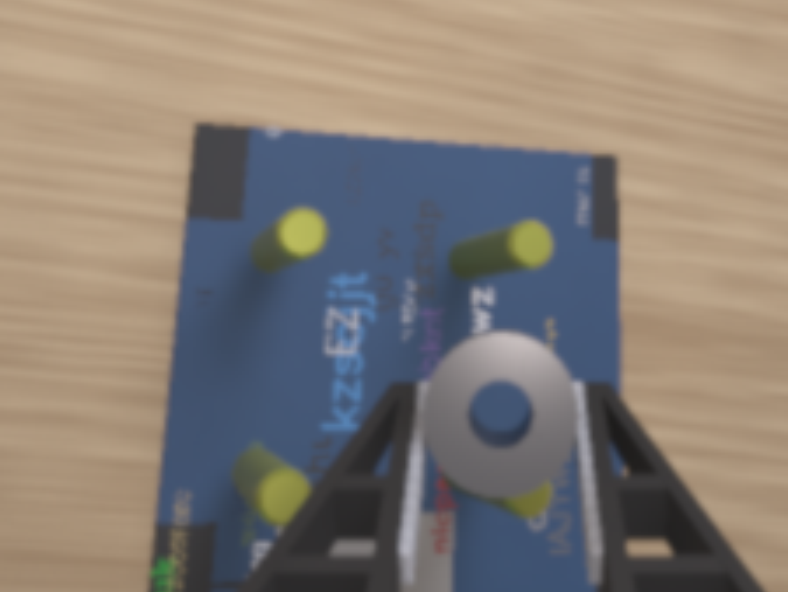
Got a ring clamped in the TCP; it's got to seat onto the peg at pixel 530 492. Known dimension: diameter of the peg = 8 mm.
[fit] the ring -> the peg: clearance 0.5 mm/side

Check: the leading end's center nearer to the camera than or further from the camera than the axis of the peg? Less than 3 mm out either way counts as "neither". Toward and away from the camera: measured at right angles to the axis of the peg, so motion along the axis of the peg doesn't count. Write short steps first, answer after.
Leading end at (500, 400), peg at (530, 492)
Gap along the axis ≈ 5.2 mm
Pushed straight on, it lands at (490, 399)
Its miss has a component of 58.7 px nearer to the camera
Scale that way ≈ 5.97 px/mm
Offset = 58.7 / 5.97 = 9.8 mm
=> Nearer
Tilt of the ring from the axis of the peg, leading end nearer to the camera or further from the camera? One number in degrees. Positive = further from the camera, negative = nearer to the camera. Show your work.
Leading end at (500, 400)
10 mm back along its center line: (500, 407)
If it were straight, that would be at (522, 404)
The difference has a component of 19.7 px nearer to the camera
At about 6.47 px/mm, that's 19.7 / 6.47 = 3.0 mm
Its tail end leans asin(3.0 / 10) = 17° that way, so its leading end points further from the camera
=> +17
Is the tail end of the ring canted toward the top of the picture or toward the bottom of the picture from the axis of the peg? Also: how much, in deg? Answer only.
7 degrees down
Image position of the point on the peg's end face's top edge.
(534, 470)
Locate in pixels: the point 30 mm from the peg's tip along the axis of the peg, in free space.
(609, 520)
